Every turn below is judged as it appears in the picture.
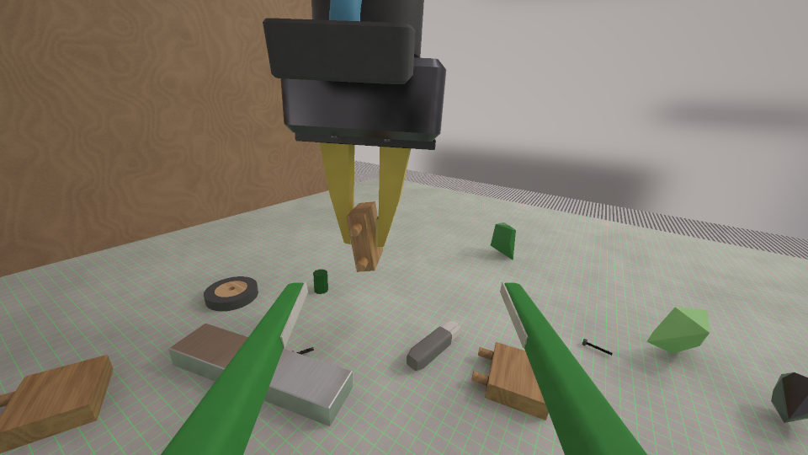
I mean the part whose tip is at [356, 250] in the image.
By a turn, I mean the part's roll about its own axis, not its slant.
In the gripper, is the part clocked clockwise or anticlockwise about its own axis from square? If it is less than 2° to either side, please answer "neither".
Anticlockwise
